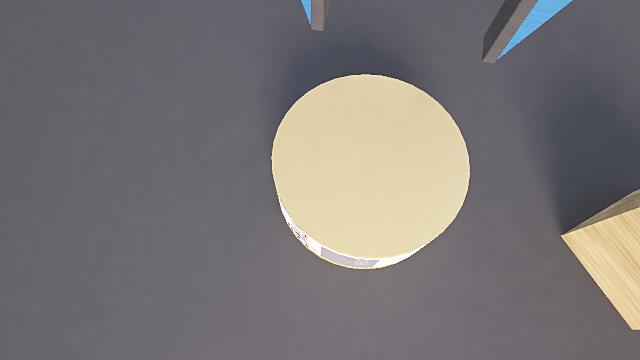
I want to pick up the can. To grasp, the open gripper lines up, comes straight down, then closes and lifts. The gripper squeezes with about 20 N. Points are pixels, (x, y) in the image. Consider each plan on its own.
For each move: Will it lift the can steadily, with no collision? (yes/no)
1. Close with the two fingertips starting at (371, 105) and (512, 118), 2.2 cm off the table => no
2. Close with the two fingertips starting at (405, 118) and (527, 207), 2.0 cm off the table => no
